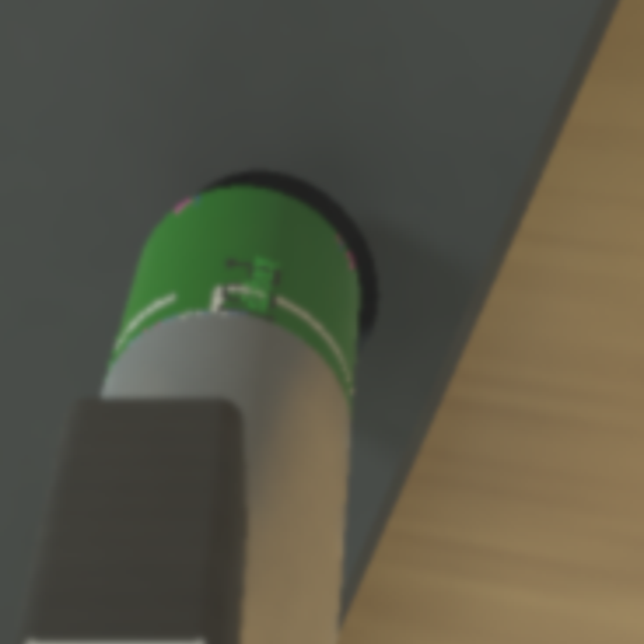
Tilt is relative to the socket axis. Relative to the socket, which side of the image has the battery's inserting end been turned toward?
Left
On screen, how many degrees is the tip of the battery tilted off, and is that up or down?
6°, up
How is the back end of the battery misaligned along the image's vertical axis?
Tilted down
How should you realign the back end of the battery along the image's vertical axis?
Tilt it up
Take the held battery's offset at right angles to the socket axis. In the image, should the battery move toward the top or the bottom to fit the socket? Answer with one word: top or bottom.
bottom
